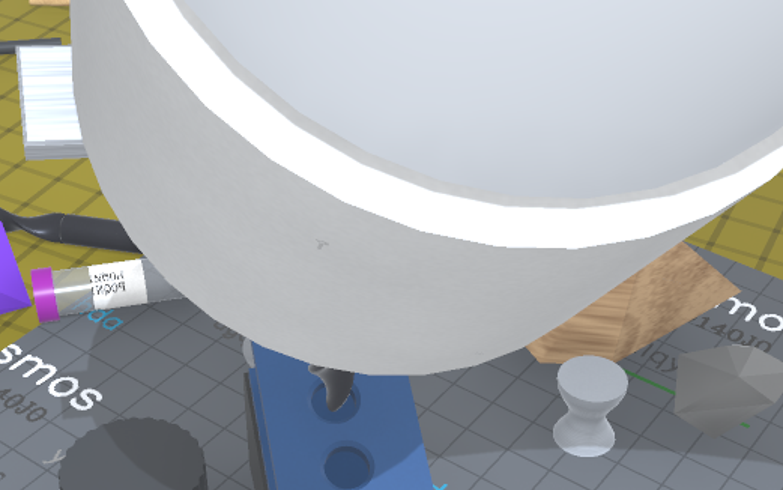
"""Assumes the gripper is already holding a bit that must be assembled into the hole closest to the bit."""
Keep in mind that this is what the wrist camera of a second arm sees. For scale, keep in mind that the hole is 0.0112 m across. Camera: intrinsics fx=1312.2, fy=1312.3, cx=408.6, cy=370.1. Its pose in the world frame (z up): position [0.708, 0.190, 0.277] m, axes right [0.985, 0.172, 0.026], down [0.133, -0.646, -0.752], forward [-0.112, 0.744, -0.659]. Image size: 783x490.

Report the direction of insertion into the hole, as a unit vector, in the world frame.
[-0.17, 0.39, -0.91]
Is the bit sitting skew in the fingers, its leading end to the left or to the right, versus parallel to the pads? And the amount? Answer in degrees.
right, 14 degrees
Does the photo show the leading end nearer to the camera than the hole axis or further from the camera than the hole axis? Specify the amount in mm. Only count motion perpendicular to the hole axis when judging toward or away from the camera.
nearer, 0.9 mm
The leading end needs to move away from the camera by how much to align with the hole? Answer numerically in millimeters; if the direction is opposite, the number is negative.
0.9
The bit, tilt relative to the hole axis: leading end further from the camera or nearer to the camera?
further
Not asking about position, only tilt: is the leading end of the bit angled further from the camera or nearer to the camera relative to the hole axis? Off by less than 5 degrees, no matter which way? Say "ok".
ok
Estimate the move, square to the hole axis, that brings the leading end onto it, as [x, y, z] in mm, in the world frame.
[-0.5, 0.8, 0.4]
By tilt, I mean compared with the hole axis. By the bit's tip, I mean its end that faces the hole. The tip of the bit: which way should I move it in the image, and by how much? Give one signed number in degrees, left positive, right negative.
9°
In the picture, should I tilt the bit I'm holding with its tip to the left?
Yes
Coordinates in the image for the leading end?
(337, 391)
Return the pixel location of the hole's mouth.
(333, 398)
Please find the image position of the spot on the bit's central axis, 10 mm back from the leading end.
(333, 376)
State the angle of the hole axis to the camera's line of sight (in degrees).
23 degrees
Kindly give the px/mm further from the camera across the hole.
3.7
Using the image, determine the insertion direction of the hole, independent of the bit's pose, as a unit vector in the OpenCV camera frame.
[-0.12, 0.41, 0.90]
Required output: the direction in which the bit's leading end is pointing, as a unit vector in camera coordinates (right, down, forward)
[0.04, 0.38, 0.92]
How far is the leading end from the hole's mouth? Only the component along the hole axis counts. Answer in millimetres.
6.7 mm
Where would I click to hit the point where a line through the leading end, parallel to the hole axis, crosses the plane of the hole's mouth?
(335, 402)
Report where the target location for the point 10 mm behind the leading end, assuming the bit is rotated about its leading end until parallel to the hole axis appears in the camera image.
(340, 374)
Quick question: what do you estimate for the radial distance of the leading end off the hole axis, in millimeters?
1.0 mm
